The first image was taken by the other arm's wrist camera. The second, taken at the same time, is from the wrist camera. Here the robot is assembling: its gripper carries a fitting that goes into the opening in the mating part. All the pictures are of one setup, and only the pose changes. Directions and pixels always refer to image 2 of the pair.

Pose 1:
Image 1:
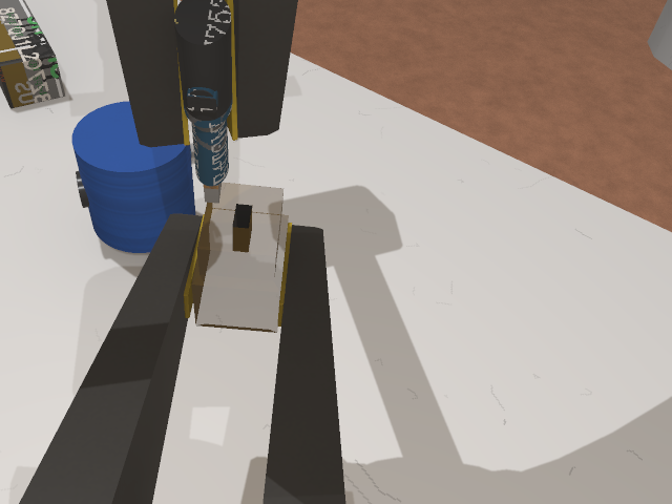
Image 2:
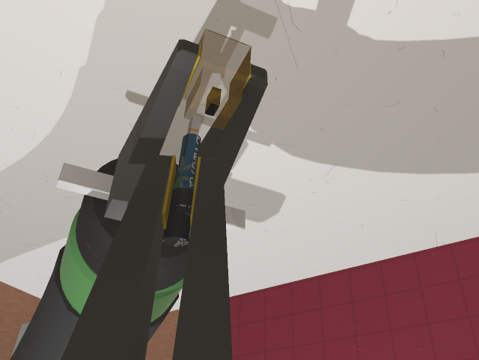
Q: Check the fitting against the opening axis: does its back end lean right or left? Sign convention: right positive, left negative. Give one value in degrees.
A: -1
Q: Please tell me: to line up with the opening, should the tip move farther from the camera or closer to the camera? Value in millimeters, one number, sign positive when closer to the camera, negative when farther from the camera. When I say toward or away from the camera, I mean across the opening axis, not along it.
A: -1.4
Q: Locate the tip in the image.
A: [195, 119]
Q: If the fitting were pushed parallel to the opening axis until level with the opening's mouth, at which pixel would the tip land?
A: [197, 104]

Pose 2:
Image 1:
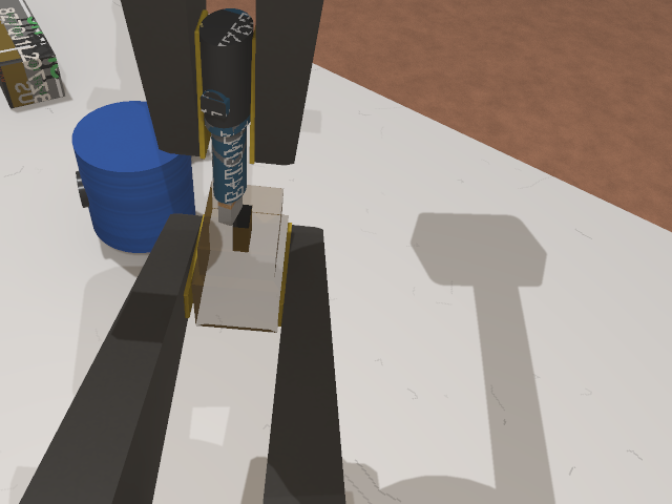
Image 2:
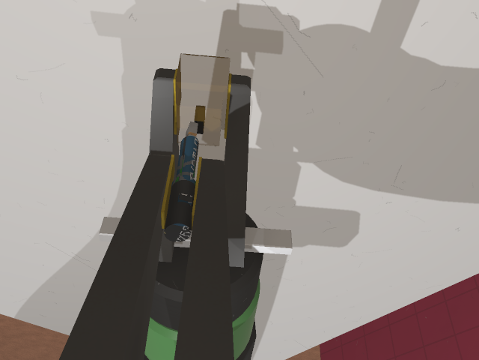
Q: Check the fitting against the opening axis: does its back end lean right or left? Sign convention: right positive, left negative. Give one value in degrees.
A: 0
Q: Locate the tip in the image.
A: [191, 127]
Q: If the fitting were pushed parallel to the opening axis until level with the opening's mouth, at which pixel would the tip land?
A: [192, 127]

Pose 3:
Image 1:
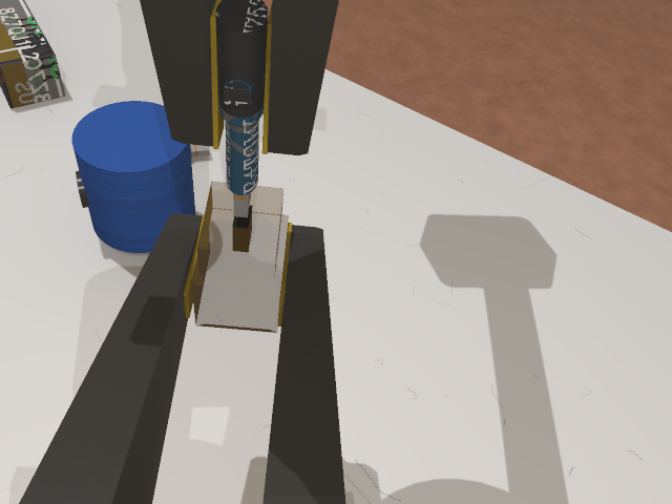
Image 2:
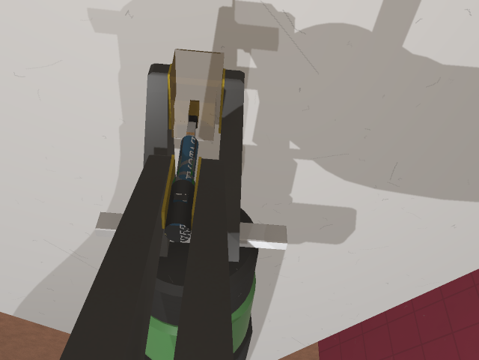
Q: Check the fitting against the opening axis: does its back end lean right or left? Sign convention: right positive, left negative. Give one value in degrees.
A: 0
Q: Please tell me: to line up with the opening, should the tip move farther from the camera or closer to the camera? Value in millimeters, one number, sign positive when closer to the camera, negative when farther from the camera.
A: 0.0
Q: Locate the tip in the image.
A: [191, 127]
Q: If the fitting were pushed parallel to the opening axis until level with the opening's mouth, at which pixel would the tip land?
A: [192, 121]

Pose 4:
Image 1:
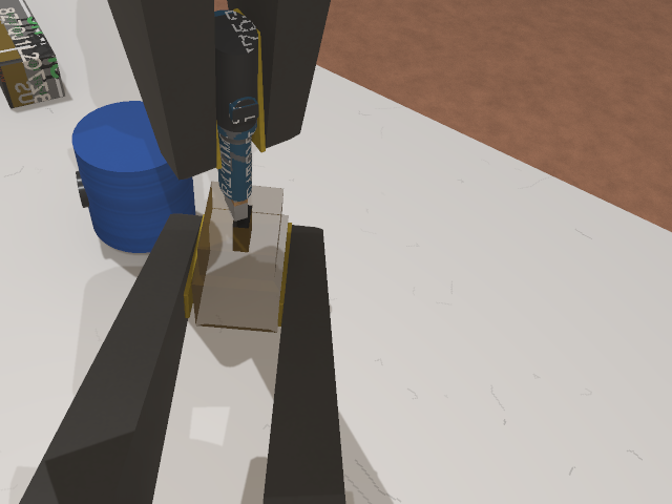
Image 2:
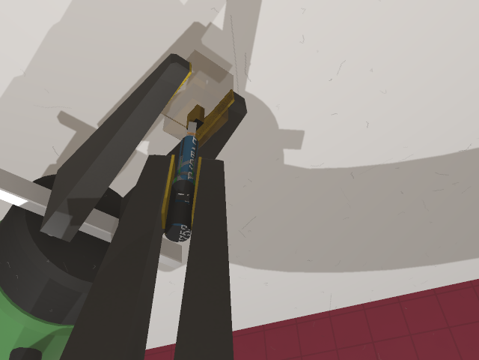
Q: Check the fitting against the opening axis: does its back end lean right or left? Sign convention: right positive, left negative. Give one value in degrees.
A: -2
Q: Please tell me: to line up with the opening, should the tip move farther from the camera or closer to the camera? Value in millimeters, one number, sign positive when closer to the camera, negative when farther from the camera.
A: -0.7
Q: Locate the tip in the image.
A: [191, 127]
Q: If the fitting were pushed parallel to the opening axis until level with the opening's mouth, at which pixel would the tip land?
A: [192, 124]
